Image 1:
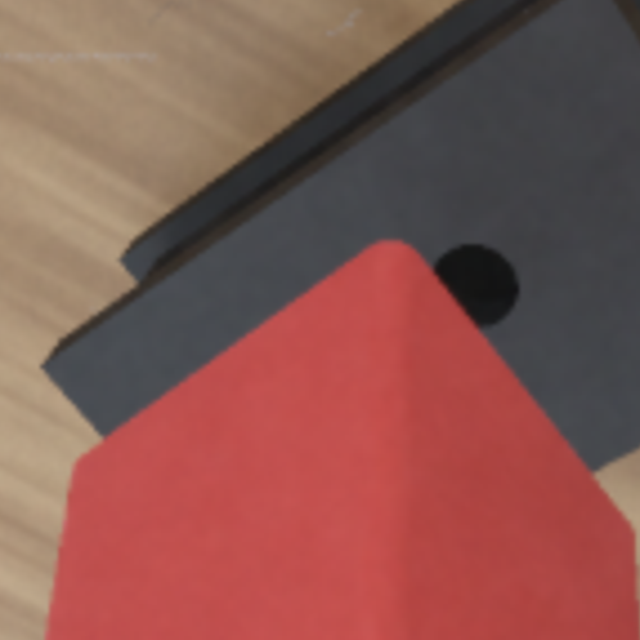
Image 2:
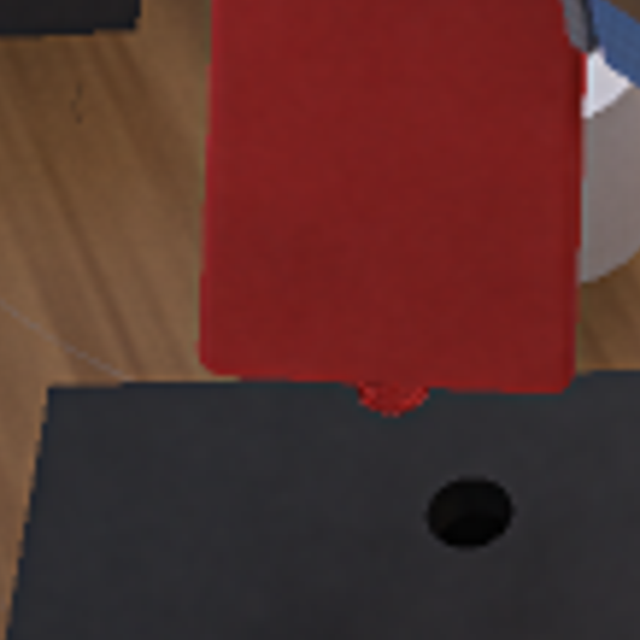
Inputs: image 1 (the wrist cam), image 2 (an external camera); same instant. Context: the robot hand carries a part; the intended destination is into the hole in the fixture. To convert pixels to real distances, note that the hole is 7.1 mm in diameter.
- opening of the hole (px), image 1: (474, 286)
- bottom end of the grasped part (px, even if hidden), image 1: (363, 350)
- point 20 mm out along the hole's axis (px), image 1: (431, 408)
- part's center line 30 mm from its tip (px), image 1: (352, 575)
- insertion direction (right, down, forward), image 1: [0.20, -0.64, 0.74]
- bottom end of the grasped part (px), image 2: (392, 384)
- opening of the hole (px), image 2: (469, 512)
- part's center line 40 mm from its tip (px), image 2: (402, 89)
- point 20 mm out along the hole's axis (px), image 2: (443, 364)
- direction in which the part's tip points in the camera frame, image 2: [-0.13, 0.57, 0.81]
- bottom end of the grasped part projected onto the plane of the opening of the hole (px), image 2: (410, 475)
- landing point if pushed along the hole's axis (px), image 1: (394, 279)

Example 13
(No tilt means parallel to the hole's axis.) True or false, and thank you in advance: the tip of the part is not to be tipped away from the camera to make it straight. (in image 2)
True

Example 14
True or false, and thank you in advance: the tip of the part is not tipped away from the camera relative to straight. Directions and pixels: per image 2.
False

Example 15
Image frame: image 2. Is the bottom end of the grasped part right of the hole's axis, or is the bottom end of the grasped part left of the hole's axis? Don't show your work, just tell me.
left

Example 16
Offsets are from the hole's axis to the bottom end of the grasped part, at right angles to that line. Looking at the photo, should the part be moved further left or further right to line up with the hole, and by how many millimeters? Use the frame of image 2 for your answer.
Further right, 4.1 mm

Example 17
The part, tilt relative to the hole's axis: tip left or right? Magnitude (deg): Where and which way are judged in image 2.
left, 7°

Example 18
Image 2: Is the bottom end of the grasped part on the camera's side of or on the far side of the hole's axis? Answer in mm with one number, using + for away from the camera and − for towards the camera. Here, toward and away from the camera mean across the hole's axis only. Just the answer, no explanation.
5.0

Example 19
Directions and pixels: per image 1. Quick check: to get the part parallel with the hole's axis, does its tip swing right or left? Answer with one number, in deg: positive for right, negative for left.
10

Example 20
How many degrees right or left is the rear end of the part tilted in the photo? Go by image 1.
10° right.
